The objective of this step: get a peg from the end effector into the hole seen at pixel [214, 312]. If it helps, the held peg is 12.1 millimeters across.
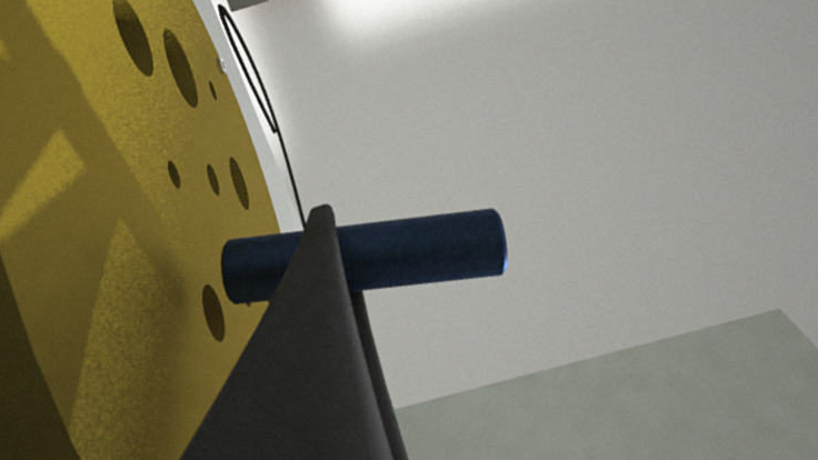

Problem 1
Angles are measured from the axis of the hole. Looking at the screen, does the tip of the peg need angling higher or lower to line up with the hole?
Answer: Lower

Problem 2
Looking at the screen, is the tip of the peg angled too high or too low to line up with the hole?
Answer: Too high

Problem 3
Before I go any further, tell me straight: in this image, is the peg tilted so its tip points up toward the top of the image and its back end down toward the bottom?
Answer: Yes

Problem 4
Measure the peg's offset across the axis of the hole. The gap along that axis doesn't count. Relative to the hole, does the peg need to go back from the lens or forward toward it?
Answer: Back from the lens, 13.3 mm.

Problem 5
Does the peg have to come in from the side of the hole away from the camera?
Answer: No

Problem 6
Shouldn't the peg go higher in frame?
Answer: No

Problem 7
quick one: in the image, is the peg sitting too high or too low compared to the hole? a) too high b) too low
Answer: a

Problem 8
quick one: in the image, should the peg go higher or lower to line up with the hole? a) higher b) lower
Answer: b
